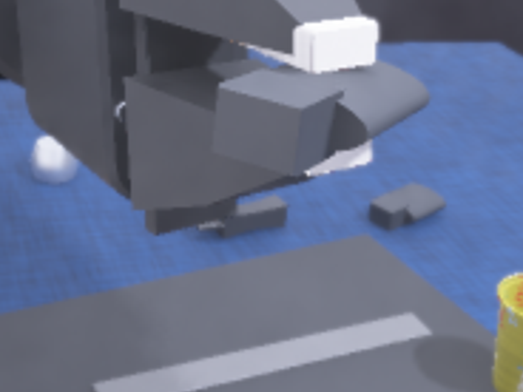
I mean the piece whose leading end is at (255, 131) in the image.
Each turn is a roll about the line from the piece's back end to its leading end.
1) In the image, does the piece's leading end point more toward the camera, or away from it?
toward
